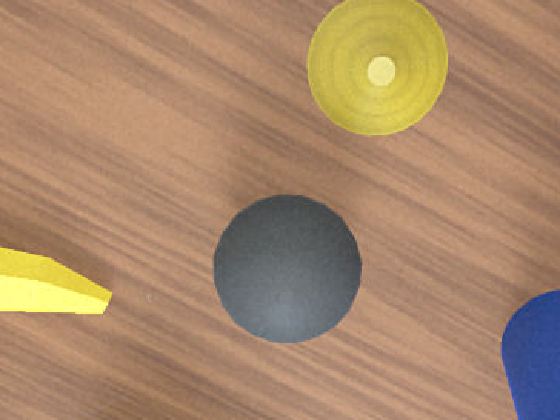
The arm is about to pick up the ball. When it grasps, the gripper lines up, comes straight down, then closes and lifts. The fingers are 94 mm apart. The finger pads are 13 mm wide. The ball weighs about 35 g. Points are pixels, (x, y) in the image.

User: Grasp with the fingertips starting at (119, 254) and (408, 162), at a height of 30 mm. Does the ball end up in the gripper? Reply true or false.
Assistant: false
